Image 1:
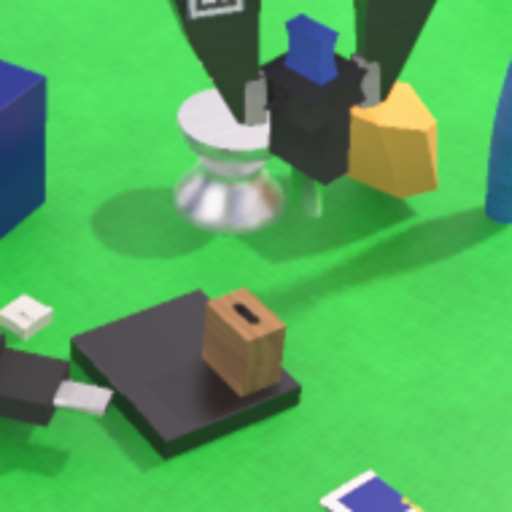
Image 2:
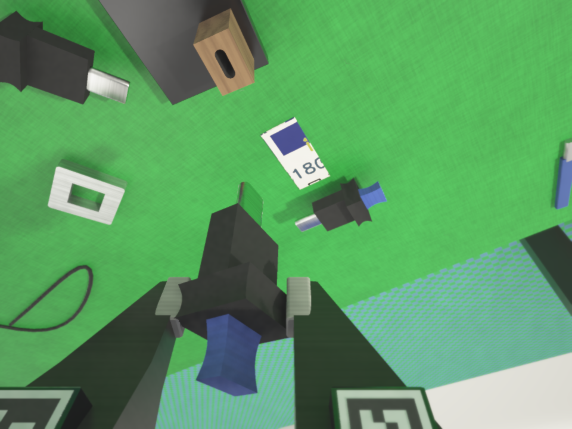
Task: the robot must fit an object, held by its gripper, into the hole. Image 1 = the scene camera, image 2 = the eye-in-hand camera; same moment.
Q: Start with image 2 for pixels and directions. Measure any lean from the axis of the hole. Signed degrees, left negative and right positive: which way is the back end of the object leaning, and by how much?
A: -5°

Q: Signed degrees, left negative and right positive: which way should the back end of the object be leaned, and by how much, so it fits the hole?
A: +5°

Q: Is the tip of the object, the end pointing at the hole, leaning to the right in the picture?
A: Yes

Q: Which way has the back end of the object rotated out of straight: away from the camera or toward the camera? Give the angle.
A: Away from the camera, 2°

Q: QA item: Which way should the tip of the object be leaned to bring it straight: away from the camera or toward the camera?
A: The tip should be leaned 2° away from the camera.

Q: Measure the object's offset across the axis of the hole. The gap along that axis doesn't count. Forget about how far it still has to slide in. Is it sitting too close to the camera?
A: No

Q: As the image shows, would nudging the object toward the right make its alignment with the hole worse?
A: Yes

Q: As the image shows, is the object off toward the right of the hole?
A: Yes

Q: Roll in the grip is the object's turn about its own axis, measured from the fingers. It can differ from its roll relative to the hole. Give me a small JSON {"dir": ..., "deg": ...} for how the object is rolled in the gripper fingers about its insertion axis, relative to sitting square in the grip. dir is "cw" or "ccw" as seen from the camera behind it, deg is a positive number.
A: {"dir": "ccw", "deg": 29}

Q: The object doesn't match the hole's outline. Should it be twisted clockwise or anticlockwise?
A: clockwise
